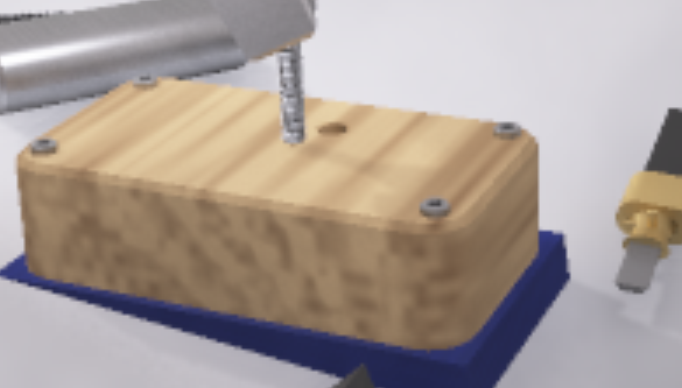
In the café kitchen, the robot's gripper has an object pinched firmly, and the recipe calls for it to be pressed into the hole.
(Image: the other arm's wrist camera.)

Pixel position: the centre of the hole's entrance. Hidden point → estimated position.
(332, 128)
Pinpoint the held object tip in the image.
(294, 139)
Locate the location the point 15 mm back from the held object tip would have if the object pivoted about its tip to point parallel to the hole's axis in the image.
(289, 52)
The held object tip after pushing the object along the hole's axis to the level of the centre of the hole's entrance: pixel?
(294, 144)
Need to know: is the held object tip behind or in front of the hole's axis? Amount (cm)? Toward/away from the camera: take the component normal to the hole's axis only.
In front, 0.56 cm
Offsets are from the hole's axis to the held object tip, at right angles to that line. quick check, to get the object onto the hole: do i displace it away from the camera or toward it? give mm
away from the camera, 5.6 mm
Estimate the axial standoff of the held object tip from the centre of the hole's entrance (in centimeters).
0.08 cm
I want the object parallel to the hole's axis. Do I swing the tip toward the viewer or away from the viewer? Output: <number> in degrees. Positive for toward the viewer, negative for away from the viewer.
3
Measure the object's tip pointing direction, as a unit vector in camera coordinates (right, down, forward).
[0.02, 0.94, 0.33]
